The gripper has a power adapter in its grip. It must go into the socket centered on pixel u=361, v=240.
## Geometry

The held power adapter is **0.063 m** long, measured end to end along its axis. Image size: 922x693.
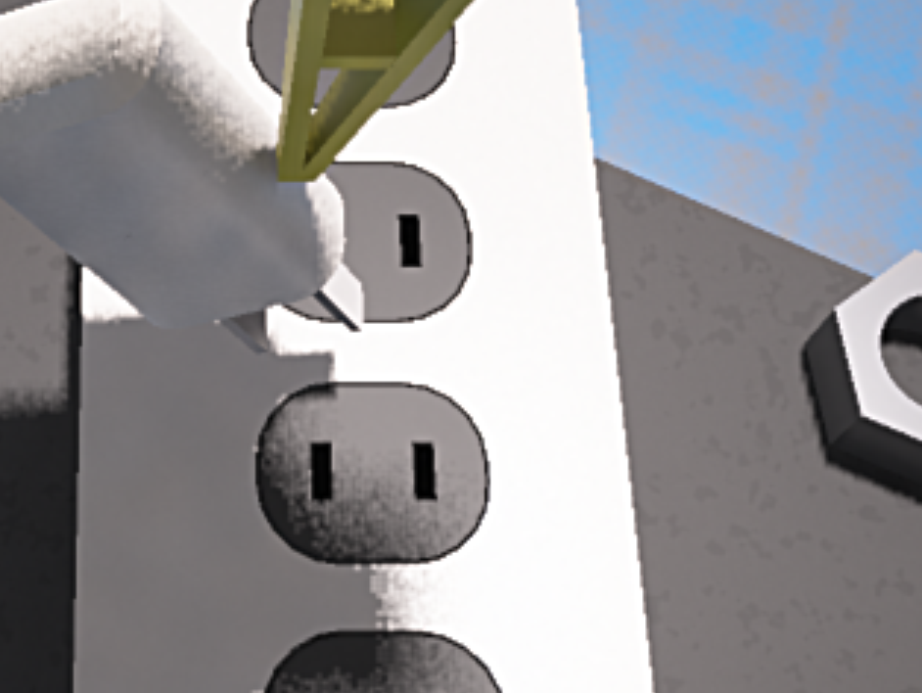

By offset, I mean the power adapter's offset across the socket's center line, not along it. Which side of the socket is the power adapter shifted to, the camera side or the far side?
The camera side, 17.0 mm.
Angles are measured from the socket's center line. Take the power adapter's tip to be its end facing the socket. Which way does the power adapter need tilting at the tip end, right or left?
Left
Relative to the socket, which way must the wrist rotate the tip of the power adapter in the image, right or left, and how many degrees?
Left, 30 degrees
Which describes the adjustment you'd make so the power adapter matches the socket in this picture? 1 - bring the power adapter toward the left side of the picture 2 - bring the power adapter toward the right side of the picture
2
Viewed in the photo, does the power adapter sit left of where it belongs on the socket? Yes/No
Yes
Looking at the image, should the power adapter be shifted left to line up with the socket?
No
